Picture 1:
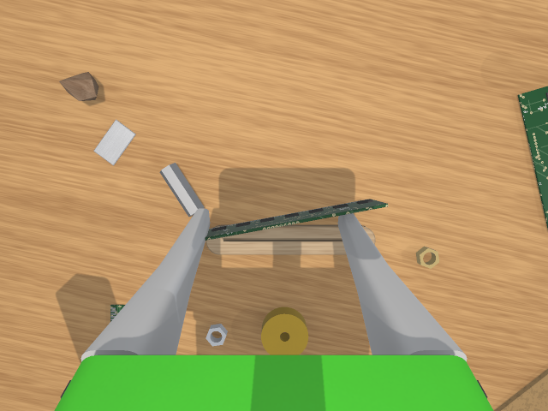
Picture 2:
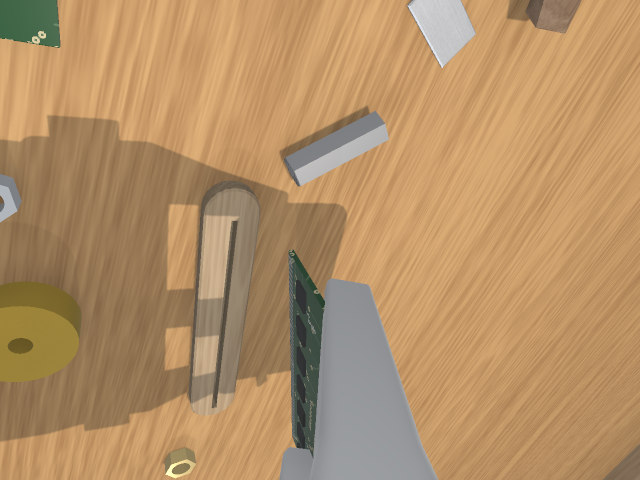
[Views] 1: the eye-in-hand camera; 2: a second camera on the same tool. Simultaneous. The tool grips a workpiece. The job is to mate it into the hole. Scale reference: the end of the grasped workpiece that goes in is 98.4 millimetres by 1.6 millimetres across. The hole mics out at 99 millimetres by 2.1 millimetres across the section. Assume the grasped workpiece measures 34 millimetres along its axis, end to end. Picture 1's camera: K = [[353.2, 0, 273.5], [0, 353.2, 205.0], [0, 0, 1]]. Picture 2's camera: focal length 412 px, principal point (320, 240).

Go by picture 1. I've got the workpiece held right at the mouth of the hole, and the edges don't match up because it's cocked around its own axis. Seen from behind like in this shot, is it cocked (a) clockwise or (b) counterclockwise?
b

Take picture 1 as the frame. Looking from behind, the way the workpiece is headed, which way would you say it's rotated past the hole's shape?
Counterclockwise.

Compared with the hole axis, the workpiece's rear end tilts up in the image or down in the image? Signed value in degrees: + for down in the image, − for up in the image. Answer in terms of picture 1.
0

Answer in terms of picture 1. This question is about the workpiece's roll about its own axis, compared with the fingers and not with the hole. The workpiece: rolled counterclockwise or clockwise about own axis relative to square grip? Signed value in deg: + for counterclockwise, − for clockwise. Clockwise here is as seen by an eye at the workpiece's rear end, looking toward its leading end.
+11

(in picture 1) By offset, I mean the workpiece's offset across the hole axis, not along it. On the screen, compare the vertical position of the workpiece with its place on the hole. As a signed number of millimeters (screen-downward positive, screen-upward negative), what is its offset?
-20 mm

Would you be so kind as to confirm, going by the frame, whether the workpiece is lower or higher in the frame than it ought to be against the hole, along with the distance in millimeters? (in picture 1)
Higher, 20 mm
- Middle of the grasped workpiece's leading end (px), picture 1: (289, 215)
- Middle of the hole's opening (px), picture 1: (295, 239)
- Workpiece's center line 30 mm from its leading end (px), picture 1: (292, 221)
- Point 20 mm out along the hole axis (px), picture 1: (297, 245)
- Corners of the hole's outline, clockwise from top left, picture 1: (226, 238), (365, 238), (364, 241), (226, 241)
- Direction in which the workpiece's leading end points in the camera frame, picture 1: [0.00, -0.09, 1.00]
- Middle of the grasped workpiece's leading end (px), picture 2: (292, 358)
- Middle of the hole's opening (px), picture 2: (223, 327)
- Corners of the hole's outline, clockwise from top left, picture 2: (231, 226), (237, 226), (216, 404), (212, 405)
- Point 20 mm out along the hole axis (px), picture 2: (233, 364)
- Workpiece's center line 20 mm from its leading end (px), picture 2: (311, 402)
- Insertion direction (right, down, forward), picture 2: [-0.37, -0.52, 0.77]
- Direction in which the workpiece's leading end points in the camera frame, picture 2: [-0.37, -0.52, 0.77]
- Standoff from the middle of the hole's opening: 26 mm
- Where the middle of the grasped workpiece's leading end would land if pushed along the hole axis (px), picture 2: (272, 312)
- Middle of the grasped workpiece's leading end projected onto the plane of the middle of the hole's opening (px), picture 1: (287, 210)
